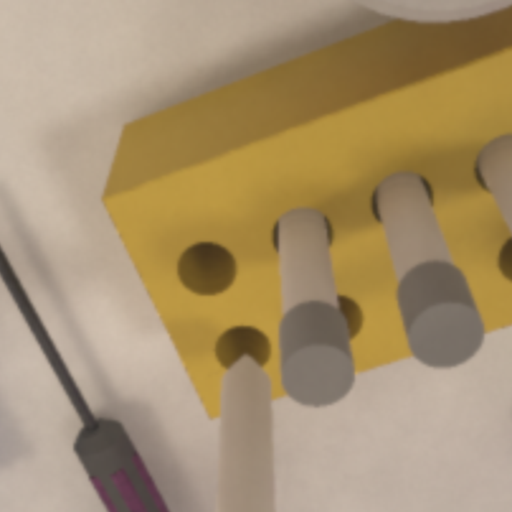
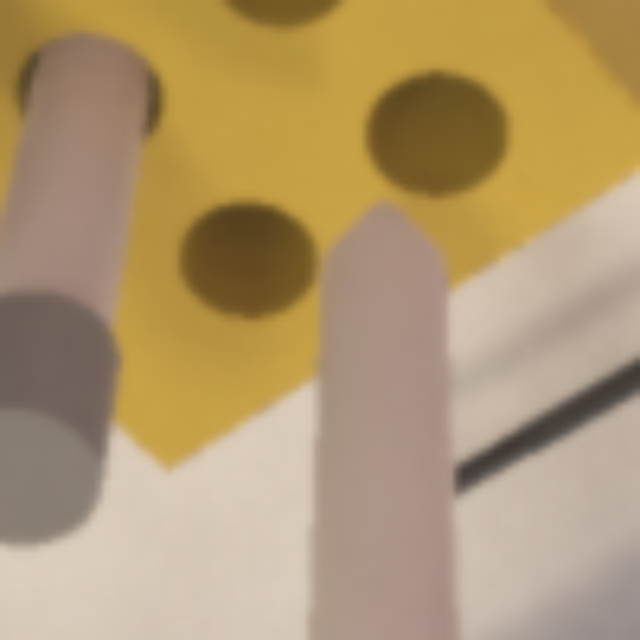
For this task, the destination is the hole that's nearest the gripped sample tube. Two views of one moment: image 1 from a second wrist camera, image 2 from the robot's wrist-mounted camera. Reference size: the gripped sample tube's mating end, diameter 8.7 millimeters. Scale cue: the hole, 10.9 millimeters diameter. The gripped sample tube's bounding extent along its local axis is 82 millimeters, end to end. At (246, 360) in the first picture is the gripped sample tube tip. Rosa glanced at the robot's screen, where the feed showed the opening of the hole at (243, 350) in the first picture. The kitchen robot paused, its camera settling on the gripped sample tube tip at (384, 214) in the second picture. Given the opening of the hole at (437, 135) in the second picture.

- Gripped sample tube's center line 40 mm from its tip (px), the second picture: (384, 580)
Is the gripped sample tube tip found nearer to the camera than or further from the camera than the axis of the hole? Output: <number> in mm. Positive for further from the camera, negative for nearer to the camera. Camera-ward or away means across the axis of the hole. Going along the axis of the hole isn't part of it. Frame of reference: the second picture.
0.5
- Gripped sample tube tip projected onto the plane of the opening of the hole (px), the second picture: (384, 142)
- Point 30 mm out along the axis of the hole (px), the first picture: (242, 445)
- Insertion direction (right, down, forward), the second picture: [0.00, -0.57, 0.82]
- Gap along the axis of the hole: 10.0 mm
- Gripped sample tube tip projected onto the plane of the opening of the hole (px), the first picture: (246, 332)
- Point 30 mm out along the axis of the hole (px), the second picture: (445, 370)
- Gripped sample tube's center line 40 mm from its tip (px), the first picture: (246, 506)
